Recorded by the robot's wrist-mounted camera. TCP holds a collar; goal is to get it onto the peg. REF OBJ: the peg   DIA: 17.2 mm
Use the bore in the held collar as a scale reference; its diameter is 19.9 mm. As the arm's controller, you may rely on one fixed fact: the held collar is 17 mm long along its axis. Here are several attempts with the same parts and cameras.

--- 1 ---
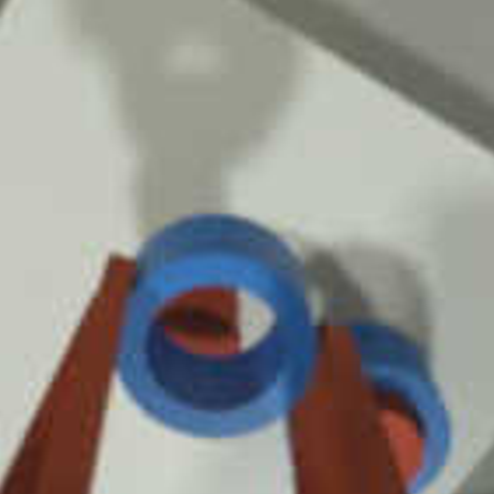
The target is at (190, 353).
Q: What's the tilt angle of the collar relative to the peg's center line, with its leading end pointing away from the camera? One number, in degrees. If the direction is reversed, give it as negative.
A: 0.1
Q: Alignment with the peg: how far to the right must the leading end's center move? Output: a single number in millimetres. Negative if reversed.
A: -3.8
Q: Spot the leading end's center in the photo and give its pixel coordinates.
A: (215, 299)
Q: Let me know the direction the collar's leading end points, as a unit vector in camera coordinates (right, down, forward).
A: [0.03, -0.31, 0.95]

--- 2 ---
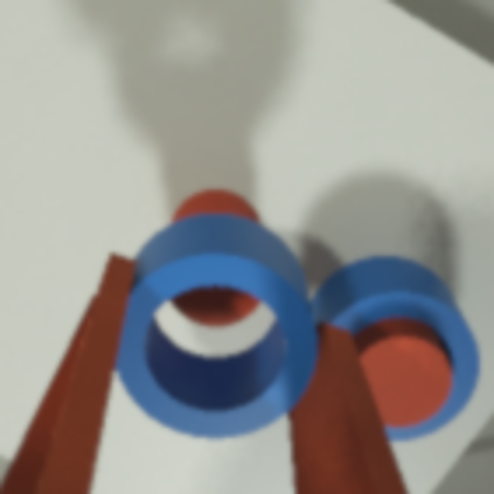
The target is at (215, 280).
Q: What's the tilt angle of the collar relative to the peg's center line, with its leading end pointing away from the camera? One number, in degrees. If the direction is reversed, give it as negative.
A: 0.0
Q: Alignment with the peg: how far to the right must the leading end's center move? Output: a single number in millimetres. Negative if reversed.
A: 0.0
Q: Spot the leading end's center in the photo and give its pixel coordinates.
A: (215, 299)
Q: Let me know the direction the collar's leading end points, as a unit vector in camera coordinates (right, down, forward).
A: [0.03, -0.31, 0.95]

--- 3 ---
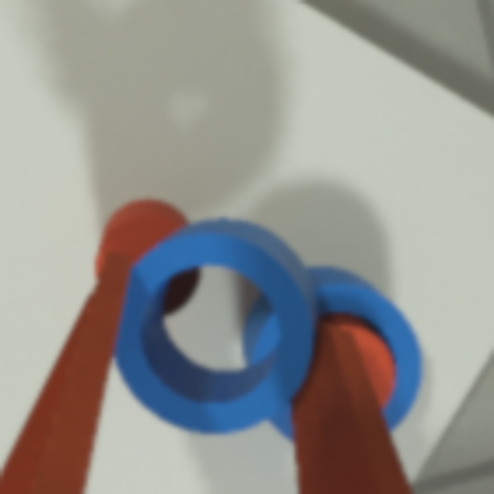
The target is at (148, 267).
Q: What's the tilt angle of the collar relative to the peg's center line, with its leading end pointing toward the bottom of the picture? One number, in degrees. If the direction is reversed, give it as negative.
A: 0.2
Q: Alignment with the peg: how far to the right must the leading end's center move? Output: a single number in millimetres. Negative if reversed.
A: -12.0
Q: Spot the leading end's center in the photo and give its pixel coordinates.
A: (224, 308)
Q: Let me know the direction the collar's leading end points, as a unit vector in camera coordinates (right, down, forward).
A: [0.16, -0.10, 0.98]

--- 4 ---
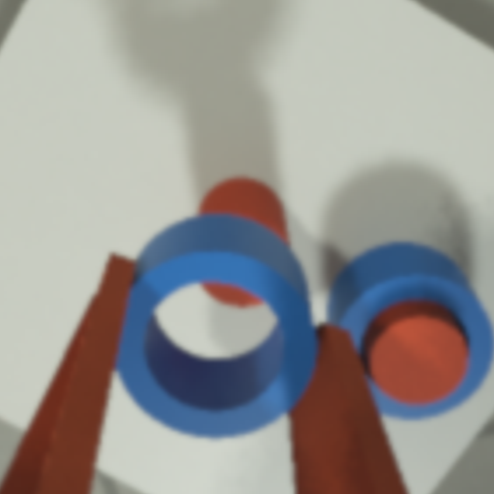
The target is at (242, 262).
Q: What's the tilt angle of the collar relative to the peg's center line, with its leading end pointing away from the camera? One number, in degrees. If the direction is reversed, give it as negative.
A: 1.0
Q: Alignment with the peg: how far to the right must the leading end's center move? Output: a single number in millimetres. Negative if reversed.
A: 4.2
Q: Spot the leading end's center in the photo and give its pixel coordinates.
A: (217, 300)
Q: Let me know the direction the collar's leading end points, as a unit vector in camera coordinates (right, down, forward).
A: [0.05, -0.28, 0.96]

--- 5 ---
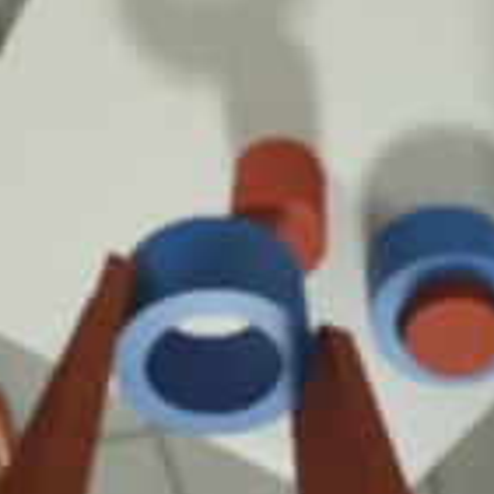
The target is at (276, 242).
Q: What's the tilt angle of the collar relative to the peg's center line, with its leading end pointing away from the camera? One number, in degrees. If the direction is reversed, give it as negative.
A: -5.5
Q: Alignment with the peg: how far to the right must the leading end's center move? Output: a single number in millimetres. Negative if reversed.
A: 9.8
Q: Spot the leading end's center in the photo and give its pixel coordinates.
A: (211, 288)
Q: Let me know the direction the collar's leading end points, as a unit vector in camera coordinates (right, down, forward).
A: [-0.01, -0.57, 0.82]

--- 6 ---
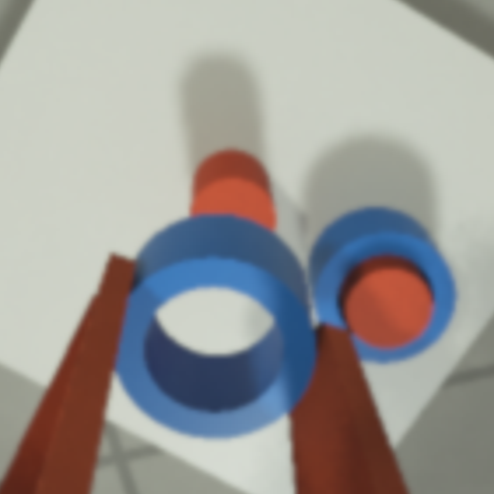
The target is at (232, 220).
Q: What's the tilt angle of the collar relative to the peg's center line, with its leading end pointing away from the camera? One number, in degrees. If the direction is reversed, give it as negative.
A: -2.7
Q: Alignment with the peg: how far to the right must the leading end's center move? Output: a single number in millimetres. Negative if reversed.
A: 3.2
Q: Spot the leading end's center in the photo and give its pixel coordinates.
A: (216, 298)
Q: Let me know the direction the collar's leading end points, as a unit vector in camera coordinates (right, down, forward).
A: [0.05, -0.34, 0.94]

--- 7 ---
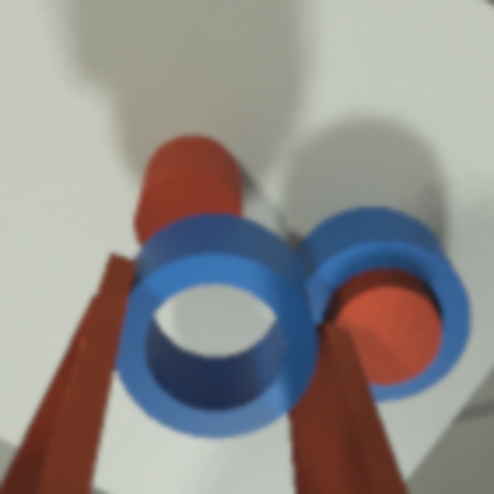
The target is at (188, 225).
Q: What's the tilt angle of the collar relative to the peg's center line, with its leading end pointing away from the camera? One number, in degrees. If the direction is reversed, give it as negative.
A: 0.0
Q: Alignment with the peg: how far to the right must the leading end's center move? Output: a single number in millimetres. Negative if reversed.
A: -4.6
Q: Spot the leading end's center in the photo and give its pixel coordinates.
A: (215, 299)
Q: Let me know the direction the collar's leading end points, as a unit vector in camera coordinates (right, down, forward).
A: [0.03, -0.31, 0.95]
